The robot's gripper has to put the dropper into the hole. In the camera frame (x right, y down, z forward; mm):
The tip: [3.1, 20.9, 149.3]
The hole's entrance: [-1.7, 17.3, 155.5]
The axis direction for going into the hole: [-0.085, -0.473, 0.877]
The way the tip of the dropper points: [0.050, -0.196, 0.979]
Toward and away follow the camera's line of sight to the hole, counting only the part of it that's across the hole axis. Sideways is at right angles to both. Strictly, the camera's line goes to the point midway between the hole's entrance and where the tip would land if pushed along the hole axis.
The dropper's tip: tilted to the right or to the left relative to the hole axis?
Right

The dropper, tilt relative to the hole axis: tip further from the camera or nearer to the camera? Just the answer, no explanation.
Further

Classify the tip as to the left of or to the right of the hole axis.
Right

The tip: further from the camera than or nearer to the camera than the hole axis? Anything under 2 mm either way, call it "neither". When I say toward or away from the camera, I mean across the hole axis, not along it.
neither
